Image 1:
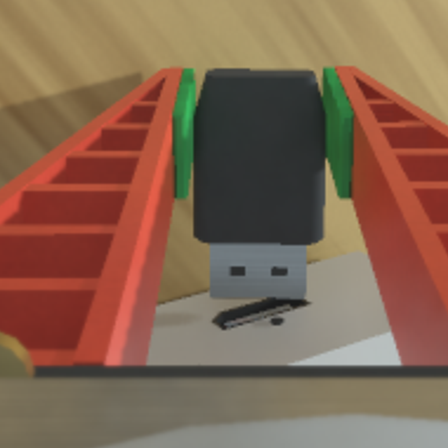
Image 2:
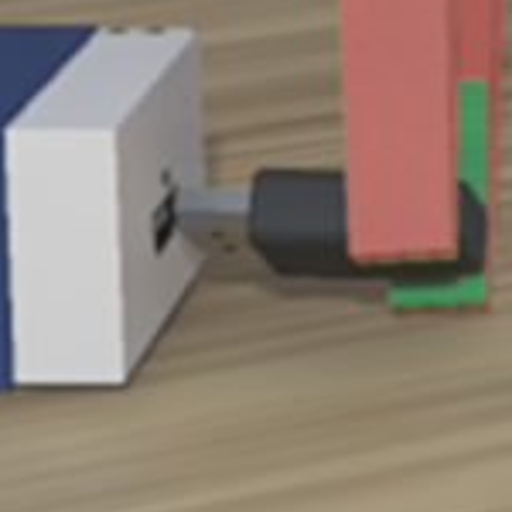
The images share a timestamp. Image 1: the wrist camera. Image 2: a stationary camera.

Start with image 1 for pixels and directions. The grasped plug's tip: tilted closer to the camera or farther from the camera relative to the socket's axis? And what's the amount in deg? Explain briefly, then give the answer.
If it were straight, the grasped plug would be seen about 67° from end-on
It's seen about 69° from end-on
Its back end leans 69 - 67 = 2° farther from the camera, so its tip points closer to the camera
Answer: closer, 2 degrees
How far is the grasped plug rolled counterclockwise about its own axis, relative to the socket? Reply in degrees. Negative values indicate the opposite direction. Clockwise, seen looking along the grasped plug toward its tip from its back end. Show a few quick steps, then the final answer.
Across its tip, its midline runs from (210, 292) to (304, 294)
Matched to the socket, that would run from (216, 301) to (297, 285)
So it's rolled about 30° clockwise
Answer: -30
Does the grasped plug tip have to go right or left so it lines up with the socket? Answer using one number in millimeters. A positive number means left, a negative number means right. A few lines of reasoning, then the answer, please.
Tip at (257, 293), socket at (258, 310)
Gap along the axis ≈ 2.7 mm
Pushed straight in, it lands at (258, 310)
Its miss has a component of 0.3 px left
Scale that way ≈ 6.71 px/mm
Offset = 0.3 / 6.71 = 0.0 mm
Answer: 0.0
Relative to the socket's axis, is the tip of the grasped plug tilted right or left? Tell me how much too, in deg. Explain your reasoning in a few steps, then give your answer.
Tip at (257, 293)
30 mm back along its center line: (260, 94)
If it were straight, that would be at (246, 96)
The difference has a component of 14.1 px right
At about 7.03 px/mm, that's 14.1 / 7.03 = 2.0 mm
Its back end leans asin(2.0 / 30) = 4° that way, so its tip points left
Answer: left, 4 degrees
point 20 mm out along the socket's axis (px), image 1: (251, 181)
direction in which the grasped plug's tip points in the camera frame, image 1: [0.00, 0.98, 0.19]
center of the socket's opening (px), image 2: (165, 221)
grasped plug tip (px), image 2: (188, 222)
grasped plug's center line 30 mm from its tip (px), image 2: (448, 226)
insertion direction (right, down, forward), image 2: [-1.00, 0.00, 0.01]
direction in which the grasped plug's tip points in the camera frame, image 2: [-1.00, -0.01, 0.09]
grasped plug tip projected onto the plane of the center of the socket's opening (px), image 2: (165, 222)
